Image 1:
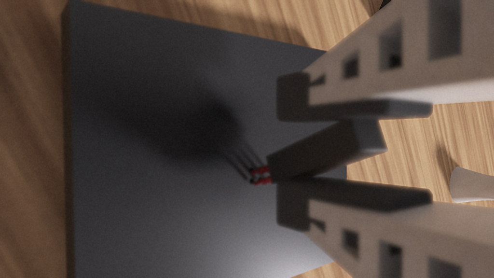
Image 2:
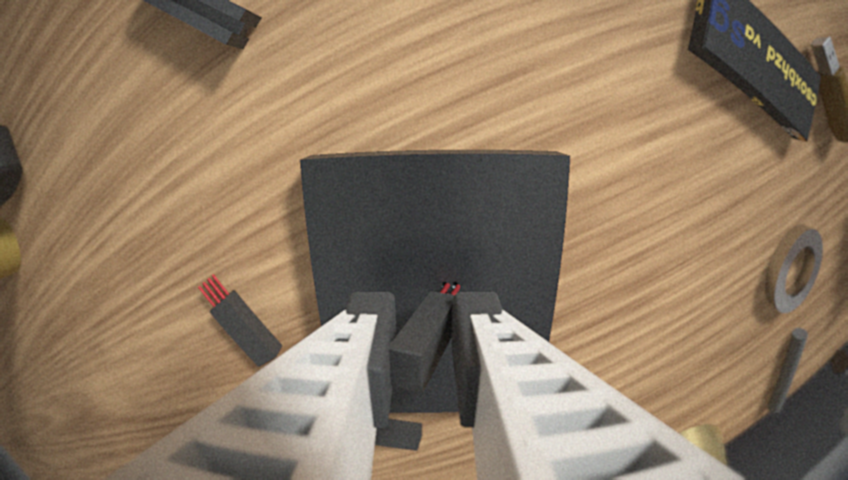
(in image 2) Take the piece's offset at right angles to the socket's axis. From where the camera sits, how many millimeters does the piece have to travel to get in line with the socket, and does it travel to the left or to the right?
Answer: 1 mm, to the left

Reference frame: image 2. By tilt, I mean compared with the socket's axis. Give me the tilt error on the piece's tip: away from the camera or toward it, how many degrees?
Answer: Away from the camera, 4°

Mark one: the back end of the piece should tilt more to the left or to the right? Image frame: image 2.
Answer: right

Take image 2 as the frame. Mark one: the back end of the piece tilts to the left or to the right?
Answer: left

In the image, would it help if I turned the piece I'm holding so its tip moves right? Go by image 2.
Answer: No
